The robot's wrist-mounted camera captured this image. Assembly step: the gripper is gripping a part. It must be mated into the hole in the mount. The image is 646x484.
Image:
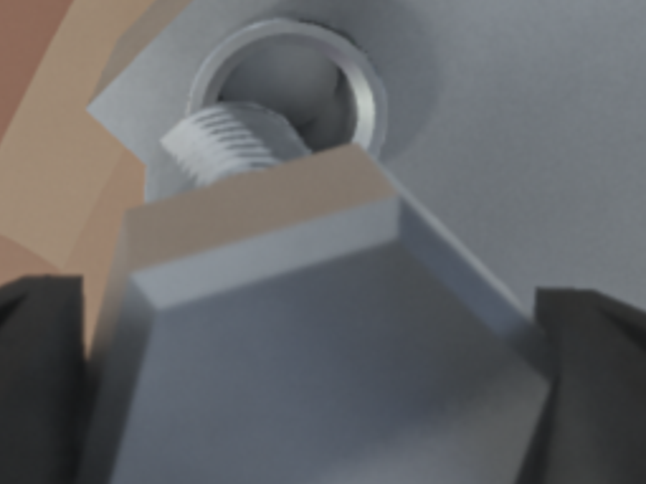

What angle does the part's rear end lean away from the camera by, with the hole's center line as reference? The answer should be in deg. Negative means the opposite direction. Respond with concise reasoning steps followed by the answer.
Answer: If it were straight, the part would be seen about 18° from end-on
It's seen about 20° from end-on
Its rear end leans 20 - 18 = 2° further from the camera, so its tip points nearer to the camera
Answer: 2
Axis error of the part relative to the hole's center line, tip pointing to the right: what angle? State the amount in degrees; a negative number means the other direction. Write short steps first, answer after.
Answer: Tip at (229, 183)
50 mm back along its center line: (307, 399)
If it were straight, that would be at (234, 400)
The difference has a component of 72.6 px to the right
At about 13.77 px/mm, that's 72.6 / 13.77 = 5.3 mm
Its rear end leans asin(5.3 / 50) = 6° that way, so its tip points to the left
Answer: -6
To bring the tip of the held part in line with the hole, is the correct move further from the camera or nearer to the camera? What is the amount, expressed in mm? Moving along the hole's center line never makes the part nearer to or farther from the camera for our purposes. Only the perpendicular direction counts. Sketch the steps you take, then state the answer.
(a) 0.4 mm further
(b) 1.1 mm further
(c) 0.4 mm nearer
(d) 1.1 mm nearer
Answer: Tip at (229, 183), hole at (287, 119)
Gap along the axis ≈ 28.5 mm
Pushed straight in, it lands at (228, 118)
Its miss has a component of 7.8 px nearer to the camera
Scale that way ≈ 6.94 px/mm
Offset = 7.8 / 6.94 = 1.1 mm
Answer: b
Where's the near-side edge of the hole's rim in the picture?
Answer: (279, 48)
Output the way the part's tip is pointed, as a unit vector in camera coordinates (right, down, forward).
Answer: [-0.13, -0.30, 0.95]
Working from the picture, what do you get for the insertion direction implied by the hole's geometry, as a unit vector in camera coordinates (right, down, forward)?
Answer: [-0.03, -0.30, 0.95]
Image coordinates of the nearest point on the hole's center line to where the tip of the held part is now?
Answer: (301, 183)
